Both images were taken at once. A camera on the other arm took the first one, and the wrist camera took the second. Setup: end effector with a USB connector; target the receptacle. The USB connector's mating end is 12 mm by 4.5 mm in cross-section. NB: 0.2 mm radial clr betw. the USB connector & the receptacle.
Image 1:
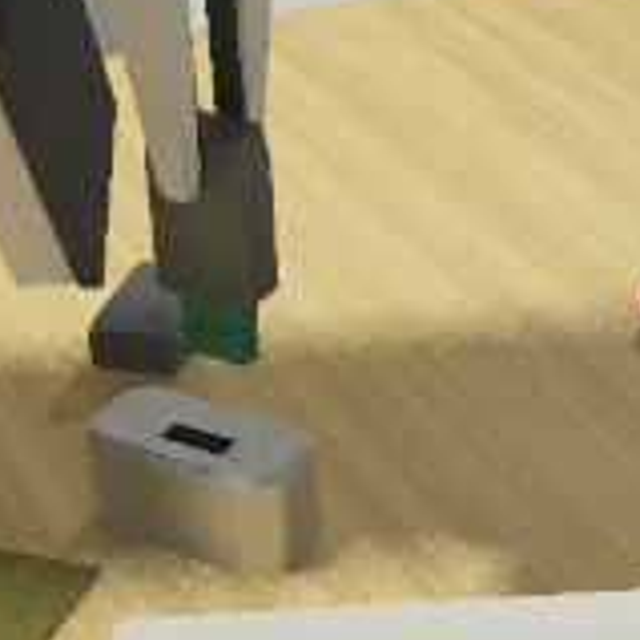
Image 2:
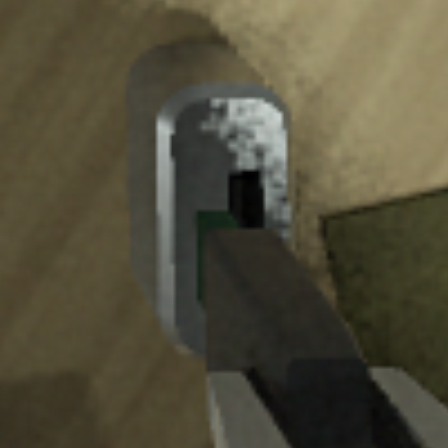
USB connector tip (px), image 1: (222, 353)

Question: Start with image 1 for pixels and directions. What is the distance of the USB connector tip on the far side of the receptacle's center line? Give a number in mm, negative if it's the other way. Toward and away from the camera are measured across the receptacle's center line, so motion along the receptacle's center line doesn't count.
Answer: 6.4

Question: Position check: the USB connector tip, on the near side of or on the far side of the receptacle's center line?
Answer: Far side
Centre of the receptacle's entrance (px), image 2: (246, 215)
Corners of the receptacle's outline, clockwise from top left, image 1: (158, 437), (175, 422), (237, 441), (220, 456)
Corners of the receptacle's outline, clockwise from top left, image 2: (227, 171), (262, 170), (264, 259), (229, 260)
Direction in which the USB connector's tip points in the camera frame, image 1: [0.00, 0.86, 0.51]
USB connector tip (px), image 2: (213, 255)
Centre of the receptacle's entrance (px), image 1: (197, 439)
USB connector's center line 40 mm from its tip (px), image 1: (205, 125)
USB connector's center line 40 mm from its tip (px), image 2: (328, 436)
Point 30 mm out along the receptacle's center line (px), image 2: (330, 329)
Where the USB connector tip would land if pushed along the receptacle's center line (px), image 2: (186, 214)

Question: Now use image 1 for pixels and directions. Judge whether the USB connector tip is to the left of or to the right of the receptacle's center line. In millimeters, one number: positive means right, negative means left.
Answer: 5.4

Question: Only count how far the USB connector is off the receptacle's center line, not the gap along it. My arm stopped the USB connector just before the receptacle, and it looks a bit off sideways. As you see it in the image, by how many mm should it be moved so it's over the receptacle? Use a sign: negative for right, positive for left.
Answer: +5.4 mm
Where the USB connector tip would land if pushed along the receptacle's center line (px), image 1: (228, 415)
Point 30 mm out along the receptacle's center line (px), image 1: (181, 276)

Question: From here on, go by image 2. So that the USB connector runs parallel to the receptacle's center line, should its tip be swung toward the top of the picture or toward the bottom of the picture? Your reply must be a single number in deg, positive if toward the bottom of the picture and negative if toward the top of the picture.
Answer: -0.5

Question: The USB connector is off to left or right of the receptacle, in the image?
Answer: Left
